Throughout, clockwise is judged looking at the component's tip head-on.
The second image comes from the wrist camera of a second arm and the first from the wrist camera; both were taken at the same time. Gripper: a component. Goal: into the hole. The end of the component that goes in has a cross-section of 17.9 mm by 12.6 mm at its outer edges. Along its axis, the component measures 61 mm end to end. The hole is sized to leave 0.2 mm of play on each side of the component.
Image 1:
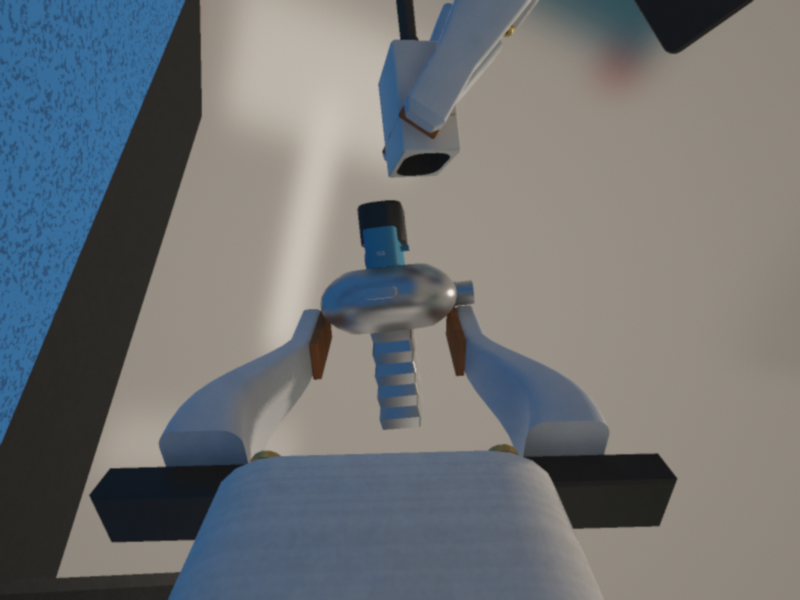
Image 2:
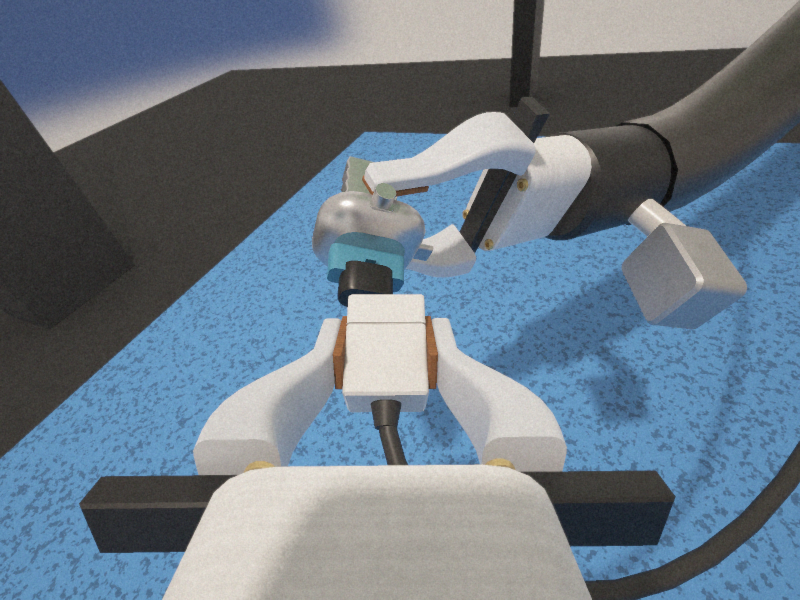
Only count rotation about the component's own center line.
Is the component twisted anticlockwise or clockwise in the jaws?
Clockwise

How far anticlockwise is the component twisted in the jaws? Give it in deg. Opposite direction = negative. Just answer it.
-5.8
